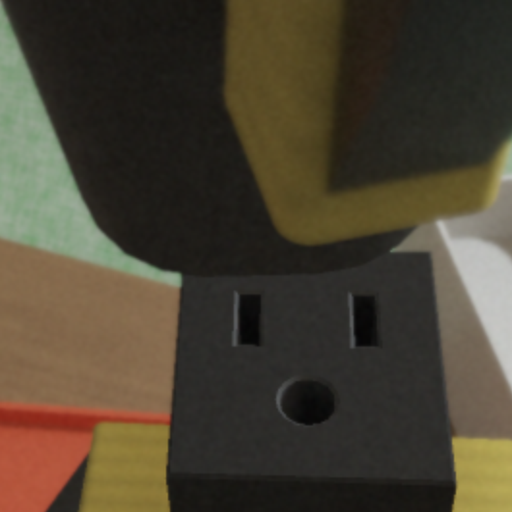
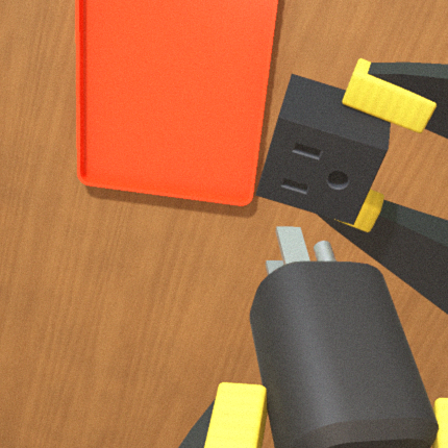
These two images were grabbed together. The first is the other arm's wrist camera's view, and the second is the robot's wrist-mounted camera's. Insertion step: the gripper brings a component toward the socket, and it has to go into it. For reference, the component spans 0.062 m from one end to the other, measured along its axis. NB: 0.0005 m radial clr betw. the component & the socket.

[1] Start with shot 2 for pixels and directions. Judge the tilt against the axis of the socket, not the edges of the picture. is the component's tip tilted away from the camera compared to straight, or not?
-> no
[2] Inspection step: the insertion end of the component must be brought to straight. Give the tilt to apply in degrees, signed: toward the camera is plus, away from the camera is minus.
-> -3°
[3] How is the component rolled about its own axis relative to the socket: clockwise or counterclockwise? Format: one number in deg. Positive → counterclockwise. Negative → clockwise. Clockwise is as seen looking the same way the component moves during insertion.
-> 1
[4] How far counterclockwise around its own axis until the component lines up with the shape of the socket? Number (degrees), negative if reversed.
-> -1
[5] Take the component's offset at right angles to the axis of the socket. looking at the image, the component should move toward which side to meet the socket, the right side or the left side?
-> the right side
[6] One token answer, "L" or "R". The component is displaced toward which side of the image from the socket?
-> L
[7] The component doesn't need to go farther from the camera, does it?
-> No, it doesn't.
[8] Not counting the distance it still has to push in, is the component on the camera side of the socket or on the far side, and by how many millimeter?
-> On the far side, 4.4 mm.
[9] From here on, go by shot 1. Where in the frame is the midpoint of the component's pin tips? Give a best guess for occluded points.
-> (262,183)
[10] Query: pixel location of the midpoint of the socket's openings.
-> (307,355)
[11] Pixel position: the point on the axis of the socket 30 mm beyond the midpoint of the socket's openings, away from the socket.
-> (311,153)
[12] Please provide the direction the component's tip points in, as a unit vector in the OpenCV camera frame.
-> [0.14, 0.38, 0.91]
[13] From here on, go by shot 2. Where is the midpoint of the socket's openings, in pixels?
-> (318,174)
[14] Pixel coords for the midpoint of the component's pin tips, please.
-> (300,245)
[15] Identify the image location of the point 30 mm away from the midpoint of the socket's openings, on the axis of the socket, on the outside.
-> (303,243)
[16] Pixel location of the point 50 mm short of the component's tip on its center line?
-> (347,413)
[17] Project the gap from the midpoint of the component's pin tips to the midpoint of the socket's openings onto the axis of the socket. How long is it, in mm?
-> 26.0 mm
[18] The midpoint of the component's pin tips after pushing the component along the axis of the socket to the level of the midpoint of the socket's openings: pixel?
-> (313,186)
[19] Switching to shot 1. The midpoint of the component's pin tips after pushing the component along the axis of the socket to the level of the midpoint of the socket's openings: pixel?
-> (265,353)
